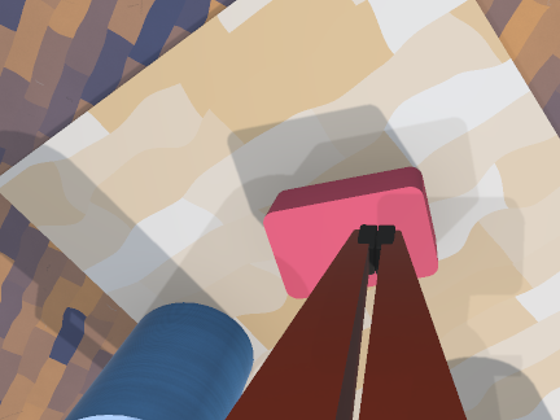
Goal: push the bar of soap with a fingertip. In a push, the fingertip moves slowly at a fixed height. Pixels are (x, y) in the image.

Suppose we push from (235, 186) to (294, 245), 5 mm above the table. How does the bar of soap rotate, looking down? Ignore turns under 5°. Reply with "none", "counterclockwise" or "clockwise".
counterclockwise
